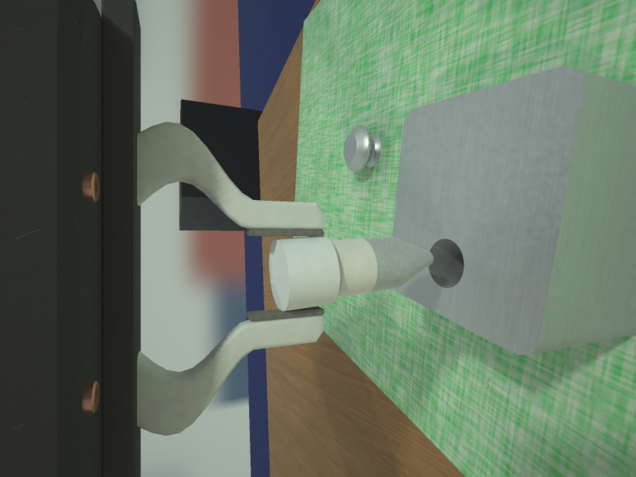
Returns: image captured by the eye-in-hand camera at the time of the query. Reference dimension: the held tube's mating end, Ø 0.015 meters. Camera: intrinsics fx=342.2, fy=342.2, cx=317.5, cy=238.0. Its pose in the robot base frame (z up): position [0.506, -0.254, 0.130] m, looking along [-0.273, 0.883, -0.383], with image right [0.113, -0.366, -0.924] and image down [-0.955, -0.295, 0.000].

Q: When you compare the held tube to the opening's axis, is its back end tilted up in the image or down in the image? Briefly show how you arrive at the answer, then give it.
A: Leading end at x=429, y=258
30 mm back along its center line: x=340, y=268
If it were straight, that would be at x=339, y=260
The difference has a component of 7.5 px down in the image
At about 3.73 px/mm, that's 7.5 / 3.73 = 2.0 mm
Its back end leans asin(2.0 / 30) = 4° that way, so its leading end points up in the image
So: down
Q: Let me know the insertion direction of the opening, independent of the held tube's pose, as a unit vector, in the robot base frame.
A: [0.00, 0.00, -1.00]
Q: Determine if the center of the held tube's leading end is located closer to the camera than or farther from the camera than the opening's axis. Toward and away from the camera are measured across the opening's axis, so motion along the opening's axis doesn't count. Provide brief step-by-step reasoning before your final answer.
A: Leading end at x=429, y=258, opening at x=444, y=263
Gap along the axis ≈ 11.3 mm
Pushed straight in, it lands at x=457, y=257
Its miss has a component of 13.5 px closer to the camera
Scale that way ≈ 2.3 px/mm
Offset = 13.5 / 2.3 = 5.9 mm
So: closer
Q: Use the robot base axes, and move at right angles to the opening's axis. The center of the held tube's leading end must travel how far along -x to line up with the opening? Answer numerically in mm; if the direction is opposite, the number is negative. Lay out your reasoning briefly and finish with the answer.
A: Move down in the image ≈ 1.8 mm, along [-0.93, -0.37, 0.00]
Move farther from the camera ≈ 5.9 mm, along [-0.37, 0.93, 0.00]
x: 1.8 × -0.93 + 5.9 × -0.37 = -3.9 mm
So: 3.9
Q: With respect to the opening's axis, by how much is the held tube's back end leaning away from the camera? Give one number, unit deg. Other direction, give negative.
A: 0
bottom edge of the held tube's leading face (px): x=429, y=264
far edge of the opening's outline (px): x=428, y=263
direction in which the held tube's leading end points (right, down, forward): [0.92, -0.07, 0.38]
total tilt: 4 degrees
